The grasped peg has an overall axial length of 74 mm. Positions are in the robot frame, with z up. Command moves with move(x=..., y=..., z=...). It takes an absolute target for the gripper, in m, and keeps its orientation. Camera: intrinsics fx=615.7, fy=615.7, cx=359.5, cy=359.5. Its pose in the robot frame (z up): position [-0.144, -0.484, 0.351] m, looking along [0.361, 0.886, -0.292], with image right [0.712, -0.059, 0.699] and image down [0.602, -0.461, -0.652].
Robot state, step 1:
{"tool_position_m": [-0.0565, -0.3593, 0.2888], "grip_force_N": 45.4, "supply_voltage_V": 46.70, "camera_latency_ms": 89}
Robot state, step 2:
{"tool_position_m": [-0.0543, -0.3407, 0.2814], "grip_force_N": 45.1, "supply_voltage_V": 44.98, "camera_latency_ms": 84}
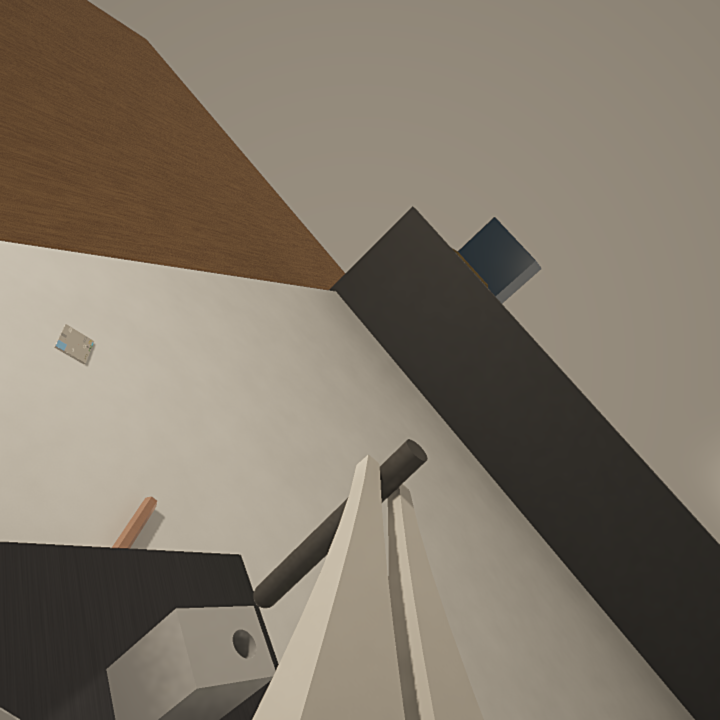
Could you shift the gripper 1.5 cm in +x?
move(x=-0.0393, y=-0.3407, z=0.2814)

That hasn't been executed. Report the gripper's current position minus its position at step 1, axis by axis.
[0.0022, 0.0186, -0.0074]

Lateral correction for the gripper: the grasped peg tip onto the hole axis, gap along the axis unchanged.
move(x=-0.0408, y=-0.3347, z=0.2814)
